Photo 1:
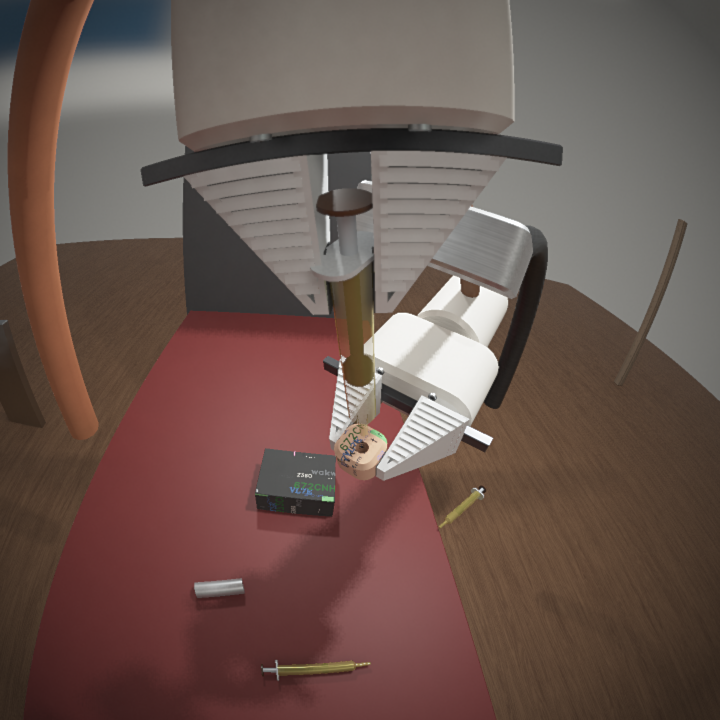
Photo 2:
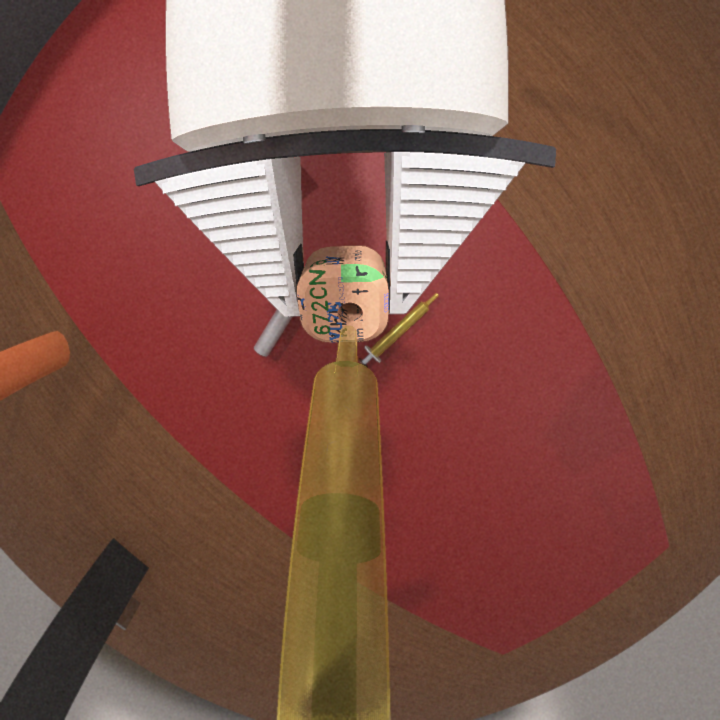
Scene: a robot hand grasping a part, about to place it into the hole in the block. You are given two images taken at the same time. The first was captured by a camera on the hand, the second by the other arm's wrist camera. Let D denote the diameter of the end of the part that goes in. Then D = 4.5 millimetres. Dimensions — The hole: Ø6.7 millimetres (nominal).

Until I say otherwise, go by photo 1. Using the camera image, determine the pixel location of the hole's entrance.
(362, 447)
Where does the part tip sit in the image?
(363, 433)
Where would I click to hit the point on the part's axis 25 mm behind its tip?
(361, 403)
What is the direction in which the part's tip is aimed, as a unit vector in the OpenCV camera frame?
[0.05, 0.65, 0.76]
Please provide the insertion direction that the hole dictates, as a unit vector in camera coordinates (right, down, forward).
[0.06, 0.65, 0.76]
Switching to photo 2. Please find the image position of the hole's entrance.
(350, 313)
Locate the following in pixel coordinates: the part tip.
(348, 332)
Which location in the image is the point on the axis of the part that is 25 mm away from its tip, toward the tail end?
(344, 413)
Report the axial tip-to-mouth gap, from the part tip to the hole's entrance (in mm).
11.9
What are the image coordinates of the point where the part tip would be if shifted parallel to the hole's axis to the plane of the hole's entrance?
(350, 306)
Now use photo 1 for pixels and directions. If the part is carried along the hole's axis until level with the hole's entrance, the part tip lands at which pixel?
(364, 444)
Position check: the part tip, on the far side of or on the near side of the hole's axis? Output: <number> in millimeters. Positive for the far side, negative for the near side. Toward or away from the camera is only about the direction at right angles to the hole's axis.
+1.7
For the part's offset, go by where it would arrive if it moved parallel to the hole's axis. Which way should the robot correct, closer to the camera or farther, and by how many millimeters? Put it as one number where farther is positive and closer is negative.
-1.7 mm
